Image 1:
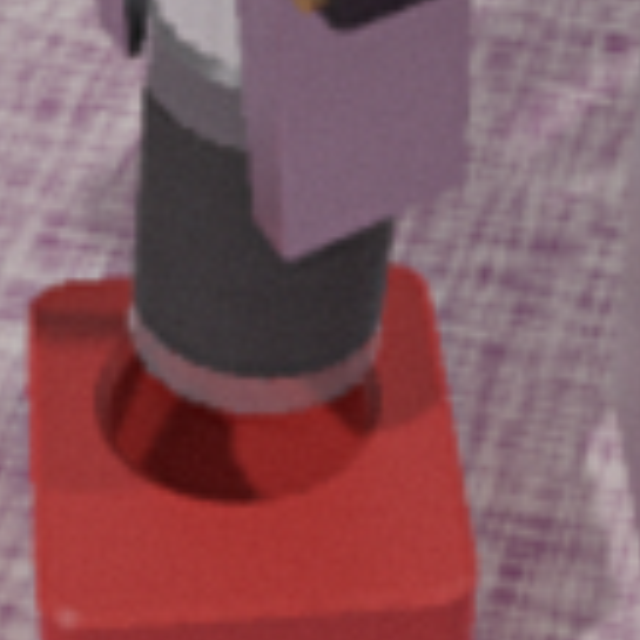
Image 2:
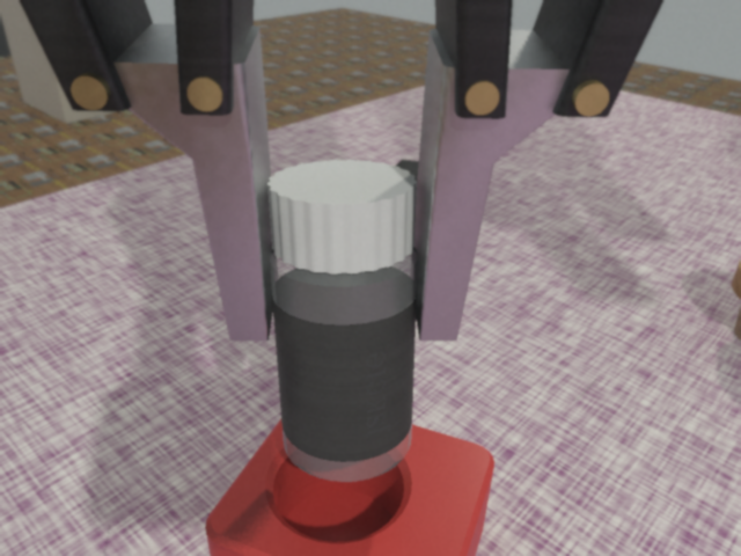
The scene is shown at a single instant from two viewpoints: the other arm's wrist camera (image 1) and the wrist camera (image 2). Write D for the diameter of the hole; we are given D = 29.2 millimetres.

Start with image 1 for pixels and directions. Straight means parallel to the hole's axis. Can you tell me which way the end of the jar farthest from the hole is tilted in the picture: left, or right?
Right
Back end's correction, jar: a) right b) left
b
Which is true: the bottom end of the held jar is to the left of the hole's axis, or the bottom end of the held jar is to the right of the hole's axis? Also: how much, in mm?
1.8 mm right
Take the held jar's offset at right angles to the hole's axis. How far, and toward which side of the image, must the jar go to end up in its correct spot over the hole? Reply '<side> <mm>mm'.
left 1.8mm
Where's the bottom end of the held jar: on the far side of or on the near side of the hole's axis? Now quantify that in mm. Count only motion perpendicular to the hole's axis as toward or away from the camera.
1.2 mm to the near side
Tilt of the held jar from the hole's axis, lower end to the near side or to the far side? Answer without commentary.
near side
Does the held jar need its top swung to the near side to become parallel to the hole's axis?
yes
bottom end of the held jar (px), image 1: [253, 340]
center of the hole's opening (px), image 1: [238, 396]
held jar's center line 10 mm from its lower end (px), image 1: [260, 272]
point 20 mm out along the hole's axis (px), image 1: [236, 271]
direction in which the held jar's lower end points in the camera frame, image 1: [-0.10, 0.72, 0.68]
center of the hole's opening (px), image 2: [338, 479]
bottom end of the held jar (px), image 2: [347, 442]
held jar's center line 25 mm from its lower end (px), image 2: [345, 343]
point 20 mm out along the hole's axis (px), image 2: [338, 413]
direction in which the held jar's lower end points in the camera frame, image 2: [0.00, 0.90, 0.44]
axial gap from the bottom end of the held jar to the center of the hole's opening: 10.4 mm
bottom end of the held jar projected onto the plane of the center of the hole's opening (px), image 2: [347, 475]
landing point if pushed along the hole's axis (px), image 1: [254, 404]
